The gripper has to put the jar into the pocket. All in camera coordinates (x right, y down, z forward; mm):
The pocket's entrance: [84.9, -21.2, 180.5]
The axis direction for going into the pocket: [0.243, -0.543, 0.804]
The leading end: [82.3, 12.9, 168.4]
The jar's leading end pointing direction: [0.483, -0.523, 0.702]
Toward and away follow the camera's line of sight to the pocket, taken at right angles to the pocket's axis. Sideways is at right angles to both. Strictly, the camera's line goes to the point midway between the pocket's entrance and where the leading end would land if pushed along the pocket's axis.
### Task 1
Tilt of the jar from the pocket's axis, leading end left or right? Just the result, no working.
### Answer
Right
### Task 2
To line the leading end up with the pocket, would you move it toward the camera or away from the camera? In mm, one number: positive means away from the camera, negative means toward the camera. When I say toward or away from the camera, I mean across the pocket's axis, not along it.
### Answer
-21
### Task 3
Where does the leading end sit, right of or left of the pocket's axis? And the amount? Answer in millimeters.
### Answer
5 mm left
